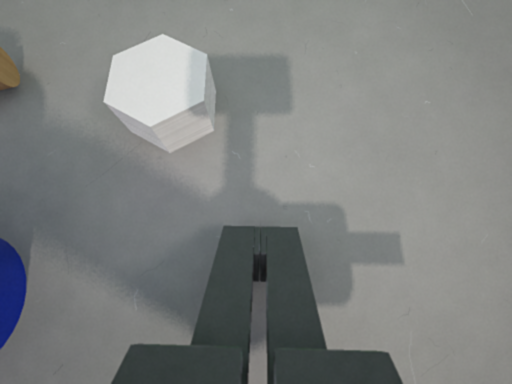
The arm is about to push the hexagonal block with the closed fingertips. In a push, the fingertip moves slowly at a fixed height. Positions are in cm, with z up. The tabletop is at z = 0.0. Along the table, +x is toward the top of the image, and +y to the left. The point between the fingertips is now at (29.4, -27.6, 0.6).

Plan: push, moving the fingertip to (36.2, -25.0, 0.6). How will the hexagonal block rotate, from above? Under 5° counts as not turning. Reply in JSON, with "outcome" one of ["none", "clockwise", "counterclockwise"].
{"outcome": "counterclockwise"}
